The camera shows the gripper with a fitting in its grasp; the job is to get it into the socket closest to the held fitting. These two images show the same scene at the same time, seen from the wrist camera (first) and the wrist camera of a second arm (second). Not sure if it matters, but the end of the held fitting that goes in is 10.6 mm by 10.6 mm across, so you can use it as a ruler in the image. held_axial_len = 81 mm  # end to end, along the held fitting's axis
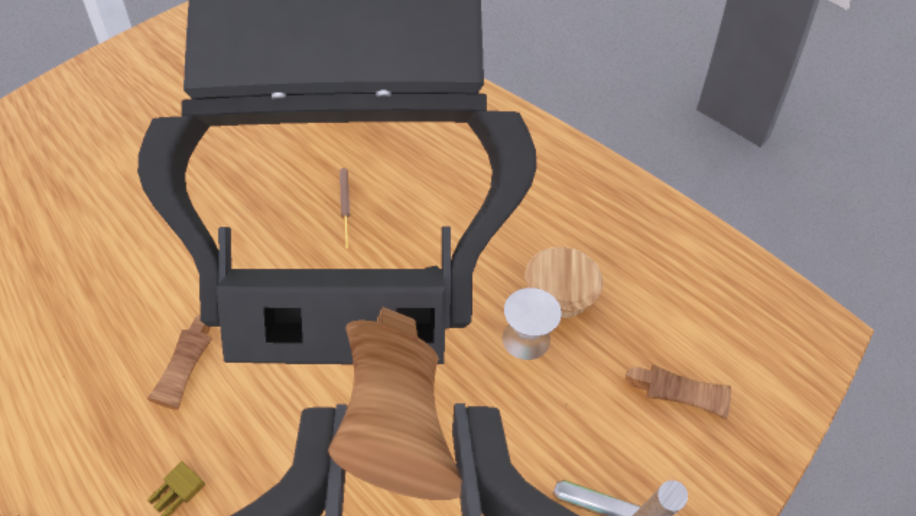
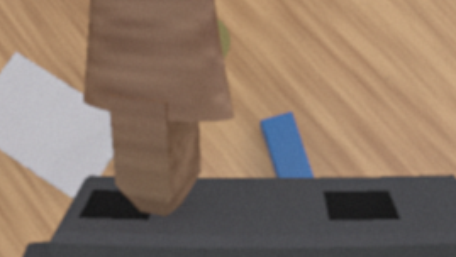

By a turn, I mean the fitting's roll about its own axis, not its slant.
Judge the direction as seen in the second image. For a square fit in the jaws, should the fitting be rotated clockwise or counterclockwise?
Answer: counterclockwise

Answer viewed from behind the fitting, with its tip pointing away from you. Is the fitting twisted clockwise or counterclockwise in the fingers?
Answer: clockwise

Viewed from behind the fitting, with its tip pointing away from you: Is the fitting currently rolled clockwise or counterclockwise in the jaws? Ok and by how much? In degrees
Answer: 23 degrees clockwise

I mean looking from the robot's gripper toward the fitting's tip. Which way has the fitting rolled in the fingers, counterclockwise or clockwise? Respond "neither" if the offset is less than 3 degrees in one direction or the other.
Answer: clockwise

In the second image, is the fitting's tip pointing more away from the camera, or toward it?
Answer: away
